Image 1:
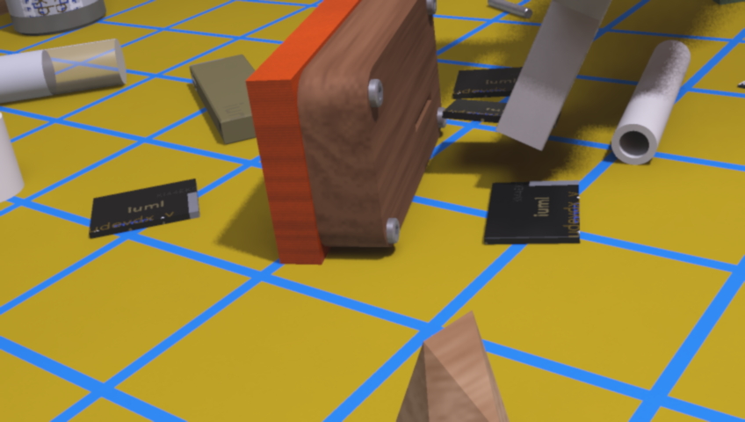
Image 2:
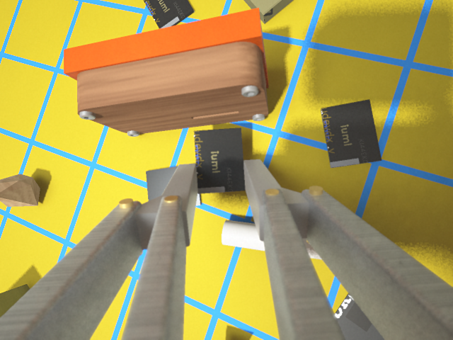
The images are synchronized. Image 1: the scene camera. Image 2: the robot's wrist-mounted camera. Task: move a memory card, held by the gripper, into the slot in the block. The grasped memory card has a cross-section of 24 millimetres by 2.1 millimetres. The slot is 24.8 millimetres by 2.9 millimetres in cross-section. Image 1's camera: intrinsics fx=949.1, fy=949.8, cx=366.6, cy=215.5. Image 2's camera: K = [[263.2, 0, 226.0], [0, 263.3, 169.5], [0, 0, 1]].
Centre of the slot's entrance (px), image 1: (423, 110)
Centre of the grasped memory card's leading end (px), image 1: (449, 108)
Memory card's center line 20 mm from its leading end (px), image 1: (516, 113)
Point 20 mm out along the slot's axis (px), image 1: (490, 109)
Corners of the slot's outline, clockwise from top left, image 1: (430, 91), (431, 100), (416, 132), (415, 122)
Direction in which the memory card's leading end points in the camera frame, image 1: [-0.97, -0.11, 0.23]
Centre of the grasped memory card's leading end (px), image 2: (217, 129)
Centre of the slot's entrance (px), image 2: (214, 115)
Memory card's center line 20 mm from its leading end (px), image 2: (220, 168)
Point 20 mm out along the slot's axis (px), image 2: (217, 153)
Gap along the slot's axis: 8 mm
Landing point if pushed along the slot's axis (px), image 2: (216, 114)
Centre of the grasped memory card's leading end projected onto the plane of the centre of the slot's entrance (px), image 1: (424, 108)

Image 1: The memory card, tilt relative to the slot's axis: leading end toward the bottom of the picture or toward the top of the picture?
Up

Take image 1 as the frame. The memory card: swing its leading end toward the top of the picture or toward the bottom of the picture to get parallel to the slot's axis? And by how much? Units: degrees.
Down, 6 degrees

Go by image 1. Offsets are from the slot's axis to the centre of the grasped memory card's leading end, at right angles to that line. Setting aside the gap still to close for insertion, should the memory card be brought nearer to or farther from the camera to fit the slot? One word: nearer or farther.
nearer

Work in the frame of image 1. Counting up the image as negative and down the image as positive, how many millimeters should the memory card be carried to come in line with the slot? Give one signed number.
+1 mm

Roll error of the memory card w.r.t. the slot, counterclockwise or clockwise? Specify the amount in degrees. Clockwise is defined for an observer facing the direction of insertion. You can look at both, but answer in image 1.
Clockwise, 13 degrees

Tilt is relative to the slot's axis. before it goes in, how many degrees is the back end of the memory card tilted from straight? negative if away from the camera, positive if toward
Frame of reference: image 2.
-6°

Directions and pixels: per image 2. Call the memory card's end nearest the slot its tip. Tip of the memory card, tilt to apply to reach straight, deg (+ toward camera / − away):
-6°

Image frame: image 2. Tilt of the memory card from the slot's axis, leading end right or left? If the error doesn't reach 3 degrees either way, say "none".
none
